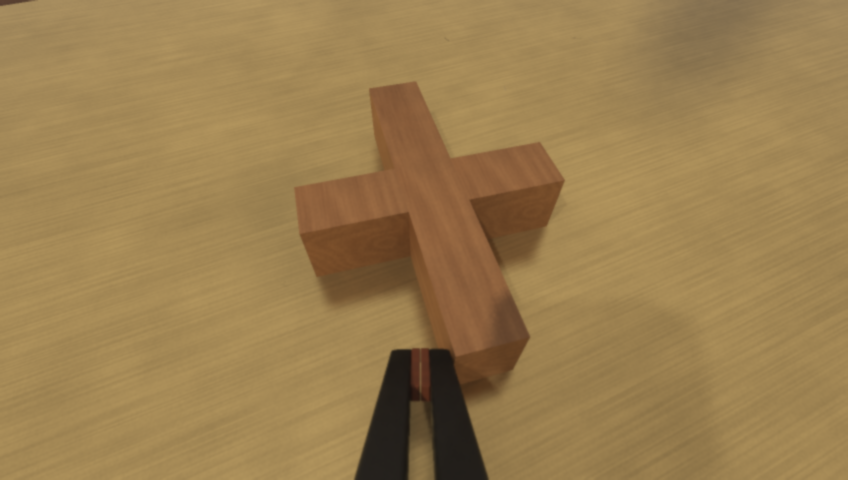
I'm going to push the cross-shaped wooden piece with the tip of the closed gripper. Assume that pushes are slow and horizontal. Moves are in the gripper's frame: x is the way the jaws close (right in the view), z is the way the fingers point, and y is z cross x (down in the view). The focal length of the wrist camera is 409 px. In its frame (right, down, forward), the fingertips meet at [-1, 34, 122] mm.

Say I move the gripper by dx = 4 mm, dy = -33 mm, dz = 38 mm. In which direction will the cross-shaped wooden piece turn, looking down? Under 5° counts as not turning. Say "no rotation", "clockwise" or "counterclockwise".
counterclockwise
